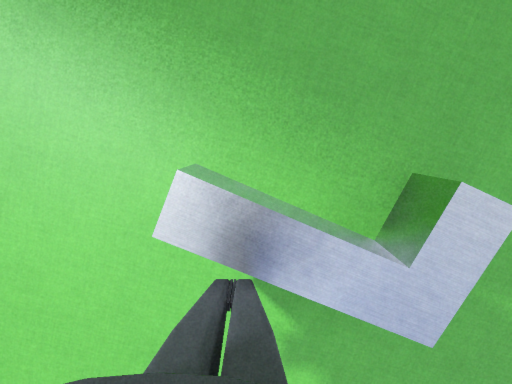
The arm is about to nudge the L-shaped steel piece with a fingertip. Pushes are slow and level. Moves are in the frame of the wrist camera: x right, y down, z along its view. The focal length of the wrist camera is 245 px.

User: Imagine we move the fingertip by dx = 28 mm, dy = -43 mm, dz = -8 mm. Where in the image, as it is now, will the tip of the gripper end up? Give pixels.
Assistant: (296, 192)

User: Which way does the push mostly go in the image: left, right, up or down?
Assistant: up

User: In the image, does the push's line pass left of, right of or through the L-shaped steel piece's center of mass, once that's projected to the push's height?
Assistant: Left of it

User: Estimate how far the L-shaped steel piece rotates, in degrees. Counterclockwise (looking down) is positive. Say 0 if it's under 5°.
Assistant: -33

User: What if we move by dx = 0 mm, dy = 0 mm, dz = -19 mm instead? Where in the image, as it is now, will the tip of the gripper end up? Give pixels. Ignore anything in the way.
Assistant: (229, 301)

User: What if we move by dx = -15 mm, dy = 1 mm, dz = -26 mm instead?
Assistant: (186, 312)

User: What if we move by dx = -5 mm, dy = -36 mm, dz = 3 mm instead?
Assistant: (223, 207)

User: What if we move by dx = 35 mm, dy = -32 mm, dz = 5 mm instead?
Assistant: (304, 215)

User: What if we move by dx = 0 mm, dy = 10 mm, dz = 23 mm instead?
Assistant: (237, 286)
